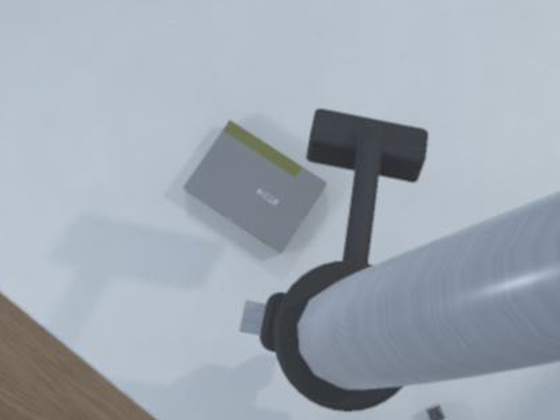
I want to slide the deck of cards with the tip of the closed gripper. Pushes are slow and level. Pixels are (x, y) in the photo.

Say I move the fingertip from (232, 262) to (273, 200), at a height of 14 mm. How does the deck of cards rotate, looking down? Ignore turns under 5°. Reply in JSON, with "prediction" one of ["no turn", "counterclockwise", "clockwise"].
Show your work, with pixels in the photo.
In the photo, it goes mostly up.
The center of mass is at (255, 186).
The push's line passes right of the center of mass.
Pushing up, right of the center of mass, turns it counterclockwise.
Answer: {"prediction": "counterclockwise"}
